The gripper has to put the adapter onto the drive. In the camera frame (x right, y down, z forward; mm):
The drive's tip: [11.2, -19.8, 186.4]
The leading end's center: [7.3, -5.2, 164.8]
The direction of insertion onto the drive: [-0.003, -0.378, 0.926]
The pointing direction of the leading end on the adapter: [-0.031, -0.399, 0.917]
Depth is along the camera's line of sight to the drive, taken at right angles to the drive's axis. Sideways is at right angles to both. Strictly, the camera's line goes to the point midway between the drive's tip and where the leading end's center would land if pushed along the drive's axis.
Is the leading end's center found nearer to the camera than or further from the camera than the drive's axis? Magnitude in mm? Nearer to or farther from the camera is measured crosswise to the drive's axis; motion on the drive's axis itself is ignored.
further, 5 mm
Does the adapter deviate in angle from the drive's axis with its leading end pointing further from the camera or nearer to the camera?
nearer
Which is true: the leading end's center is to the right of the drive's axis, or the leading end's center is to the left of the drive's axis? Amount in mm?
left, 5 mm
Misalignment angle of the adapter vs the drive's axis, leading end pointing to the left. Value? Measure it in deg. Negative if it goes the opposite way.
1
